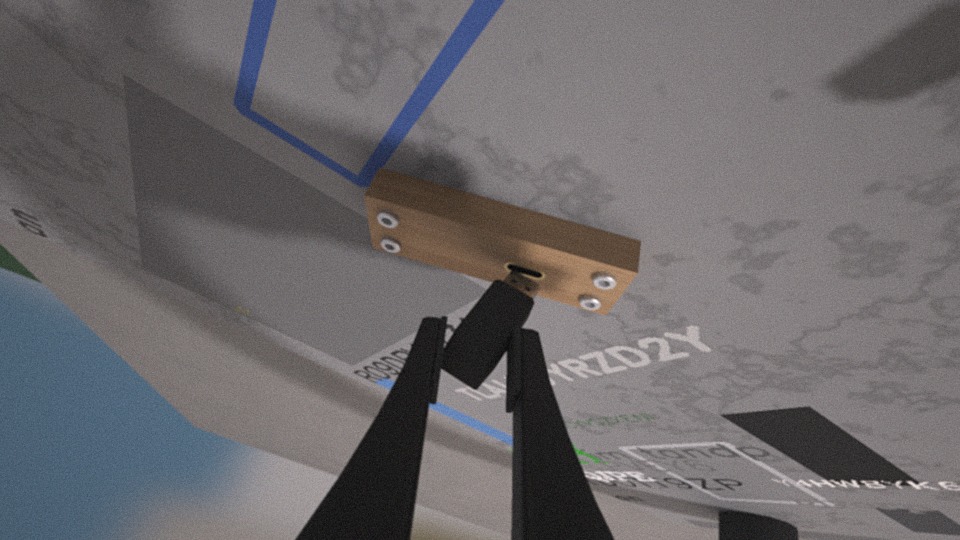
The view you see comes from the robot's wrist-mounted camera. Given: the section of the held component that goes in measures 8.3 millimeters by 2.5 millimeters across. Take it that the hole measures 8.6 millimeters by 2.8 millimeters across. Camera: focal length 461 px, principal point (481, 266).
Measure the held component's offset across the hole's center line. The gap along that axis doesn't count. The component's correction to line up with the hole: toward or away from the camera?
Toward
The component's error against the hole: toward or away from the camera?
Away
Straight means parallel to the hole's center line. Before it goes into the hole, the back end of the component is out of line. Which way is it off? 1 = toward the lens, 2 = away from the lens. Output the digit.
1
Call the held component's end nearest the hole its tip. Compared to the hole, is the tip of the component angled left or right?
Right.
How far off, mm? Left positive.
-0.8 mm
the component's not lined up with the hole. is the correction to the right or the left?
to the left
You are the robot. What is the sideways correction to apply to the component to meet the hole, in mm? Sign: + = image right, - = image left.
-0.8 mm
